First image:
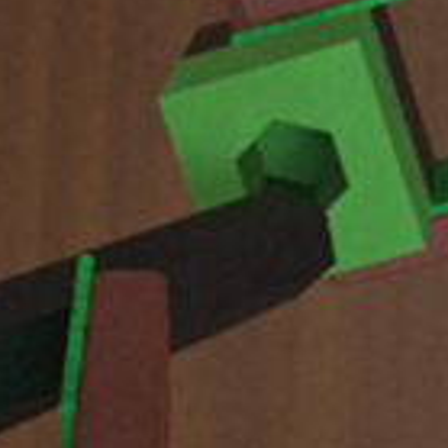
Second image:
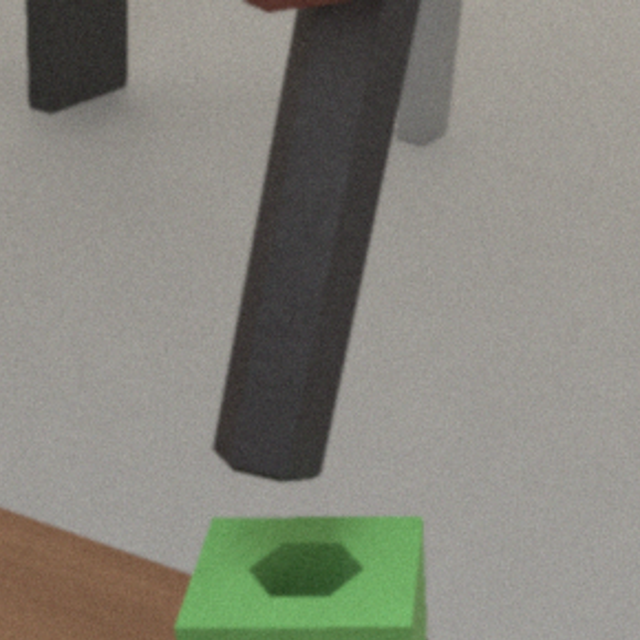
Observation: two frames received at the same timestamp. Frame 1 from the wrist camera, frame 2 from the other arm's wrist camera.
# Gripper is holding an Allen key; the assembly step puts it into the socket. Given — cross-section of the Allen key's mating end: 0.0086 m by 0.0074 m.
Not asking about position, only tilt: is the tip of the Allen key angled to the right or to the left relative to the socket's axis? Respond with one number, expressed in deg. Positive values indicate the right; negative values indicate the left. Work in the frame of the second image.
-16
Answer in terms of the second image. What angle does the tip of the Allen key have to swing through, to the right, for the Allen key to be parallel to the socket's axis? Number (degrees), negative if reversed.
16
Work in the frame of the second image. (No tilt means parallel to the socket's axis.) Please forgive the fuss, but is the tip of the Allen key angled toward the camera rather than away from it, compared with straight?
Yes
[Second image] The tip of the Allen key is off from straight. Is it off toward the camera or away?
toward
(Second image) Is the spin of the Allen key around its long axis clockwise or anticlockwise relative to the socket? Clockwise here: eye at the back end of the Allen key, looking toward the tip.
Clockwise
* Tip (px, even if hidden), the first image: (290, 240)
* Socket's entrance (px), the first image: (291, 173)
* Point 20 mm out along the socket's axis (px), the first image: (263, 259)
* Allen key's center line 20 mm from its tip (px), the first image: (165, 290)
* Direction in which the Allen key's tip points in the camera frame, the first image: [0.43, -0.11, 0.90]
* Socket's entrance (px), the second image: (306, 568)
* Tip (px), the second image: (265, 468)
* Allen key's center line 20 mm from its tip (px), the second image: (317, 211)
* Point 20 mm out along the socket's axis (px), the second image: (286, 338)
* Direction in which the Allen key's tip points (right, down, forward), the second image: [-0.24, 0.94, 0.24]
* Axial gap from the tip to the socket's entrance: 9.2 mm
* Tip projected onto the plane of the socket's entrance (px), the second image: (275, 569)
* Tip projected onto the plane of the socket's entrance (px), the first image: (302, 201)
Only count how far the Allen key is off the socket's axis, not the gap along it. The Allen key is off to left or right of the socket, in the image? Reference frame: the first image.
Right
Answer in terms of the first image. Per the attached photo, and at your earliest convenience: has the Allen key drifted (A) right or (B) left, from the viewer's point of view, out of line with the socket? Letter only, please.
A
